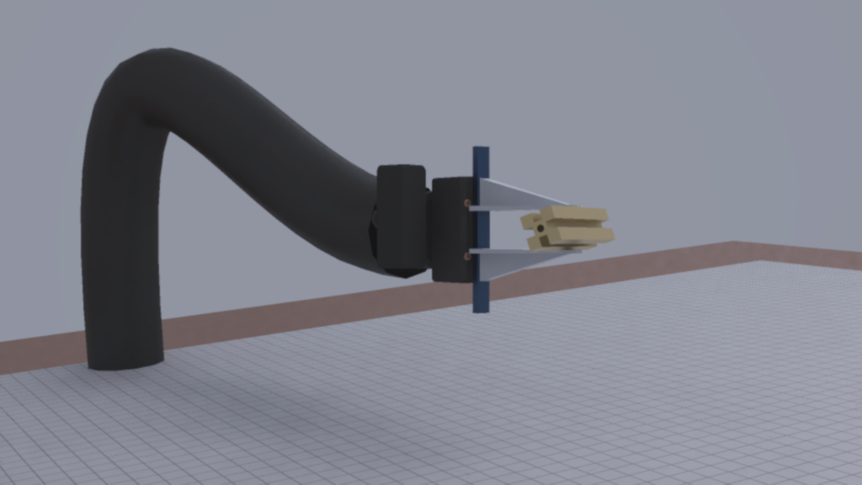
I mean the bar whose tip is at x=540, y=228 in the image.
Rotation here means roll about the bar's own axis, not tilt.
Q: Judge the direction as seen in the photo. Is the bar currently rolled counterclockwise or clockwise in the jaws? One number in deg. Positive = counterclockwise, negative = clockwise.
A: 19

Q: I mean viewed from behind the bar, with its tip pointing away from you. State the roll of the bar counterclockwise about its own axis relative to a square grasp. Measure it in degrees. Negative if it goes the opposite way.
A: -19

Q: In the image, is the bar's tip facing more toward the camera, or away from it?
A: Toward
